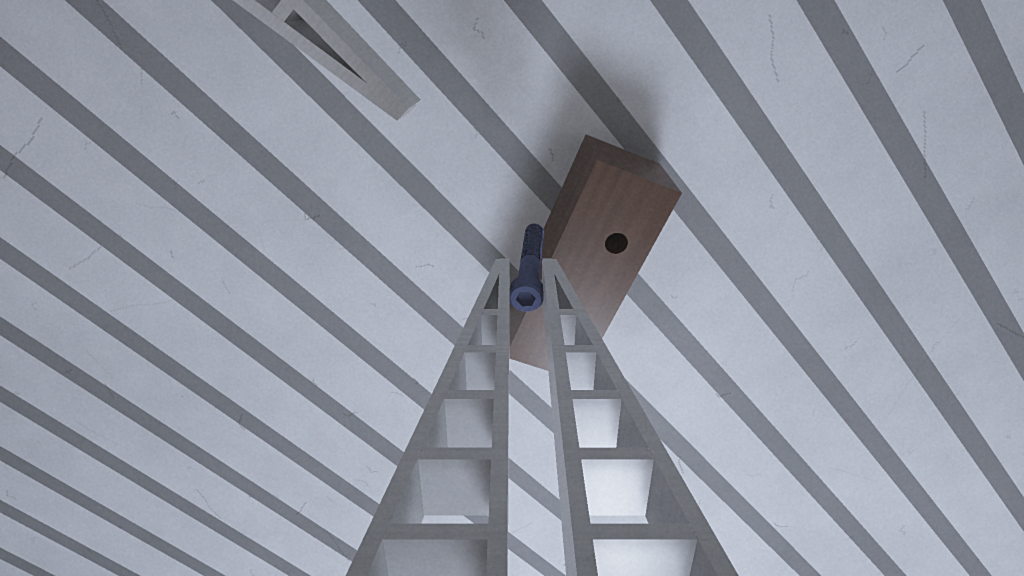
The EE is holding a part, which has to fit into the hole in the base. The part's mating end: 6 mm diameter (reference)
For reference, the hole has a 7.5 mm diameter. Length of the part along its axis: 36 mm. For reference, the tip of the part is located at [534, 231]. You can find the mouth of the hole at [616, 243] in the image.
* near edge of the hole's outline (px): [614, 233]
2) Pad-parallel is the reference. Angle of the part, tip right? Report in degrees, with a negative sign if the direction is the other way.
5
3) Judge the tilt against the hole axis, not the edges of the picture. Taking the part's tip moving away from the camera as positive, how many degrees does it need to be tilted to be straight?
5°
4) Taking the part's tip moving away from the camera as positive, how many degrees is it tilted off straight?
-5°
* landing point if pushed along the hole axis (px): [534, 226]
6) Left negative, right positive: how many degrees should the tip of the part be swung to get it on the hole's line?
-7°
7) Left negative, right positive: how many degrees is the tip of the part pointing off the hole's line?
7°
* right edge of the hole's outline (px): [627, 240]
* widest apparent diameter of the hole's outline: 23 px
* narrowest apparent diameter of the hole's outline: 21 px
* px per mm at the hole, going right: 3.1
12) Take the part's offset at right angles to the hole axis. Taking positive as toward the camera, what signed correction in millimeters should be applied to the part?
-12.6 mm
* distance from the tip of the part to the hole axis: 27.3 mm
